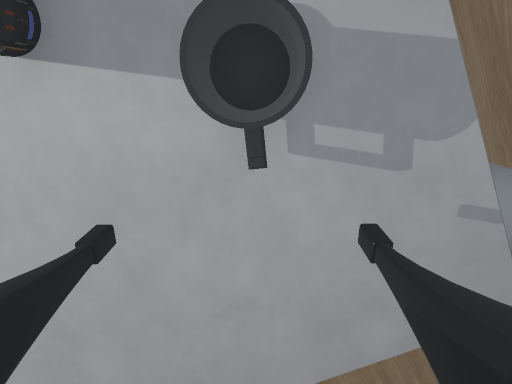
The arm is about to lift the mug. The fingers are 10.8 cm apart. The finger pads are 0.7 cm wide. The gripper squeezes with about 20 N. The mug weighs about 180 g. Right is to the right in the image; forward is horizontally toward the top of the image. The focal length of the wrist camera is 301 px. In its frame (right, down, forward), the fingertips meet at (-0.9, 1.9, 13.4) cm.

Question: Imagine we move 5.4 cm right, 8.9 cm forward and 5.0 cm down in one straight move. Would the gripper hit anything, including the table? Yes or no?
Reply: No

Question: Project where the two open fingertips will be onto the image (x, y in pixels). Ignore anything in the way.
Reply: (240, 29) and (456, 27)

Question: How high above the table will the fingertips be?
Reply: 8.7 cm
